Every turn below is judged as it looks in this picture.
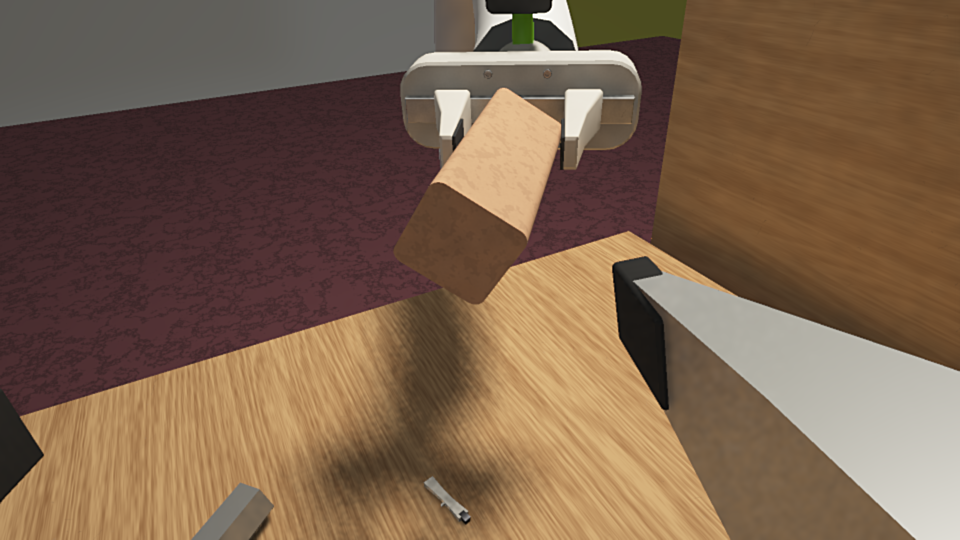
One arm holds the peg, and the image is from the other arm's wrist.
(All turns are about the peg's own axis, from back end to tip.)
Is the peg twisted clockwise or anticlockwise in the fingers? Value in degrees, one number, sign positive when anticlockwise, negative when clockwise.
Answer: -32

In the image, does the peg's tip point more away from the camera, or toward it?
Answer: Toward
